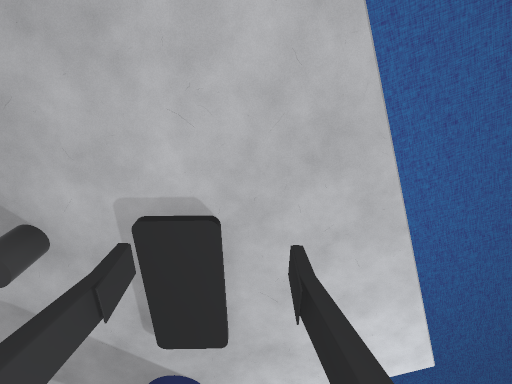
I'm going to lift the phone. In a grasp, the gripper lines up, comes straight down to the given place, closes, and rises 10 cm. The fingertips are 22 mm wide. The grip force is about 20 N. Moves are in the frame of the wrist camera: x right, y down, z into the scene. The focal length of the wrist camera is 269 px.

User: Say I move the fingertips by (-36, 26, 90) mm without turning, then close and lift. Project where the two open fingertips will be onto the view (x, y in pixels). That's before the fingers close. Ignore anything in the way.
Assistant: (138, 262) and (238, 263)

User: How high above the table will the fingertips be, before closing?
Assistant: 5 mm

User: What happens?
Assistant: It's held firmly, and lifts cleanly.

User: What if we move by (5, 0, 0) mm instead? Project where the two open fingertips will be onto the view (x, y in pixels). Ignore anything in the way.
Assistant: (142, 258) and (297, 260)

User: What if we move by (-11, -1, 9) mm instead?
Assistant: (122, 253) and (270, 254)

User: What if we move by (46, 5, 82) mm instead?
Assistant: (226, 241) and (328, 242)

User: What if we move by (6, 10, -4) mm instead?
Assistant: (140, 278) and (300, 279)

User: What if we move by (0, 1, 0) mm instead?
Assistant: (133, 259) and (289, 261)

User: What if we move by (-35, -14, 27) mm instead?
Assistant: (100, 228) and (234, 230)

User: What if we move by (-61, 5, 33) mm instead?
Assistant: (68, 254) and (198, 255)
